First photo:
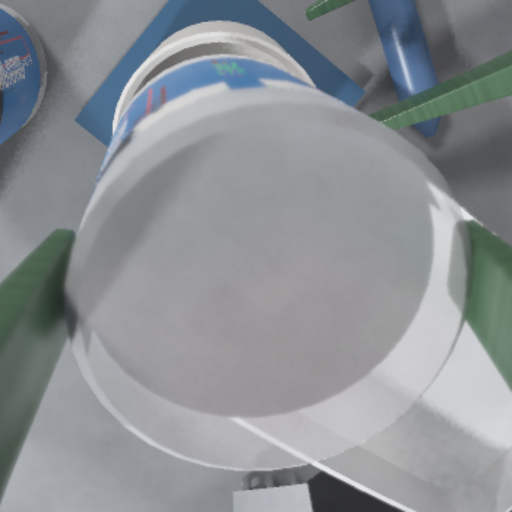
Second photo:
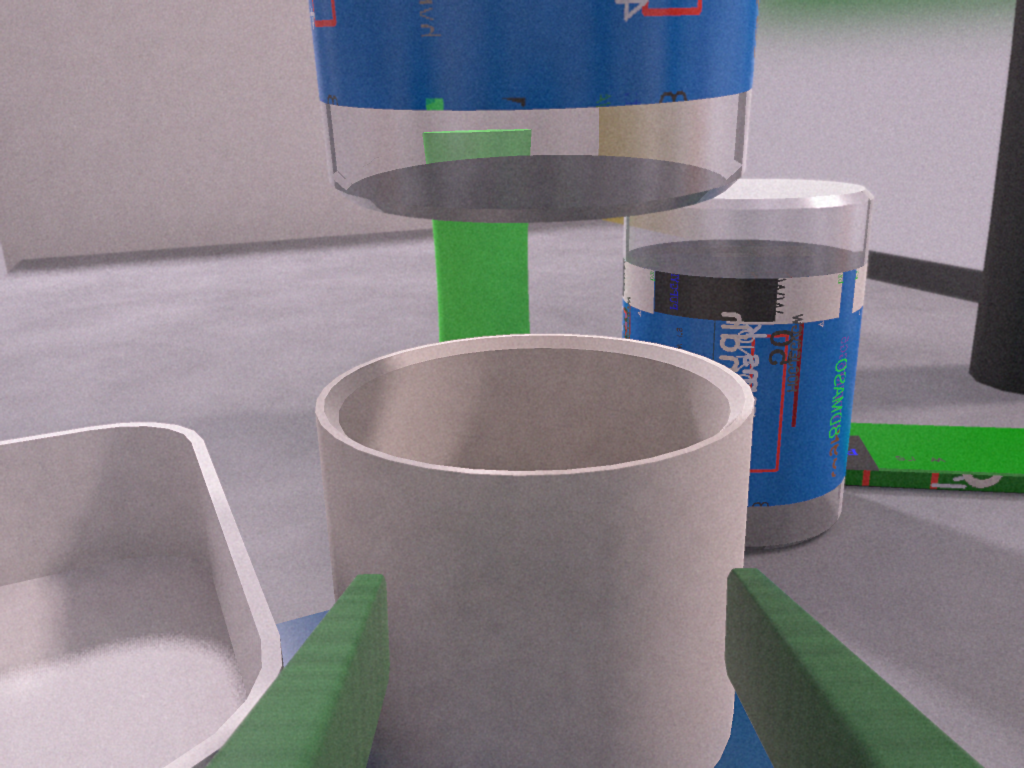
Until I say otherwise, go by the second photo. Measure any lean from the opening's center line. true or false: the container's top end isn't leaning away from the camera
true

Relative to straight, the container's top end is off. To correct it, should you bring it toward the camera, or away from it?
away

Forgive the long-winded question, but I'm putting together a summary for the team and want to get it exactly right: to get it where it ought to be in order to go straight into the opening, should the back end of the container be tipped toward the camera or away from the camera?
Away

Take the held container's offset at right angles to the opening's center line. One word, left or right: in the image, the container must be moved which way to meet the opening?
left

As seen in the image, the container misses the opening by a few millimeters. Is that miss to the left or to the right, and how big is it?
To the right, 1.0 mm

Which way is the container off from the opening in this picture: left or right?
right

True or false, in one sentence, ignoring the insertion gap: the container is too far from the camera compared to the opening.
False, it is not too far from the camera.

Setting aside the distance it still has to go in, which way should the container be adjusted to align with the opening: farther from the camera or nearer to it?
Farther

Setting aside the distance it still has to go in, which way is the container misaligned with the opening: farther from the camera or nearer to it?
Nearer
